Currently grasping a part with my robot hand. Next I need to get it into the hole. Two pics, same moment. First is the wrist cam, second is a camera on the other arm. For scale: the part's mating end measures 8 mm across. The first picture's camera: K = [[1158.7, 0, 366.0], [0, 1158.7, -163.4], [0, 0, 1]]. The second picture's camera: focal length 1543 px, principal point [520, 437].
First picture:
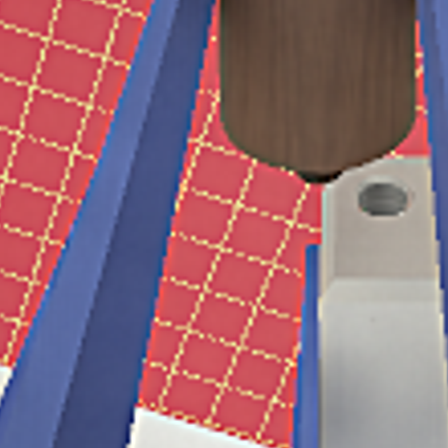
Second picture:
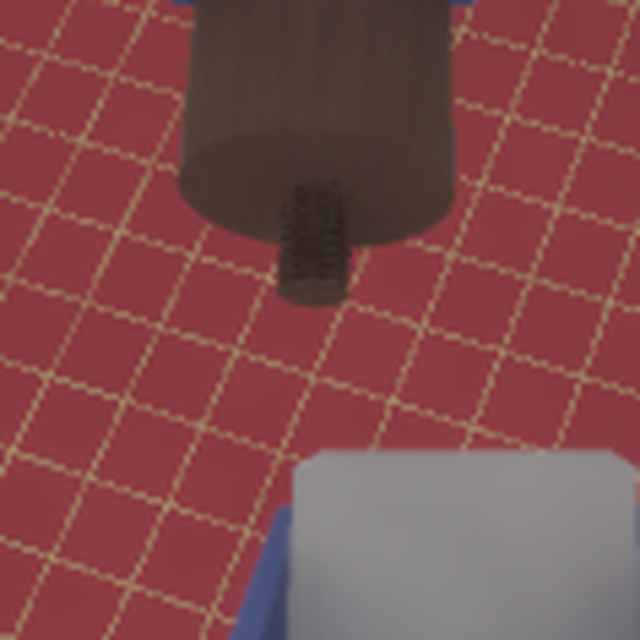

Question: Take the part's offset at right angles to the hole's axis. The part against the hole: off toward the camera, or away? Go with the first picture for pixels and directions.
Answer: toward the camera
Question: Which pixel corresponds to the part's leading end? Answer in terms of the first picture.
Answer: [319, 169]
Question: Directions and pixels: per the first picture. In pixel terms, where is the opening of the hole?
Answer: [382, 195]
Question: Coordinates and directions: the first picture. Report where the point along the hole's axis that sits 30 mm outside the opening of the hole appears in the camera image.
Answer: [384, 51]
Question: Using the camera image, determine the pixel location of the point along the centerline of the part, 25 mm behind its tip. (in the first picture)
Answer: [317, 34]
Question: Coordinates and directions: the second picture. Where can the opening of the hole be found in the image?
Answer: [417, 500]
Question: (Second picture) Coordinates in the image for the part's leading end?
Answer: [313, 295]
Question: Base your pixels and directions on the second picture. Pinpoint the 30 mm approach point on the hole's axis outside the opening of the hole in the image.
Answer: [421, 252]
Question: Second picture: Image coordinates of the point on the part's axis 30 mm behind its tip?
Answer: [323, 44]
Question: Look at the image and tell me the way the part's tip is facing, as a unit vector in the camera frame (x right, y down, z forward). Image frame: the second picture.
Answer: [0.00, 0.96, -0.29]
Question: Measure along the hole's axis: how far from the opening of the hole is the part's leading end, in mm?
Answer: 18.4 mm
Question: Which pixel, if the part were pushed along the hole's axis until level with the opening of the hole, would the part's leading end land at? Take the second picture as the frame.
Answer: [306, 462]
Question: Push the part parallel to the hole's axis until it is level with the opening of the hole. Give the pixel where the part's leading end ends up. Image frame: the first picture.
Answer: [320, 259]
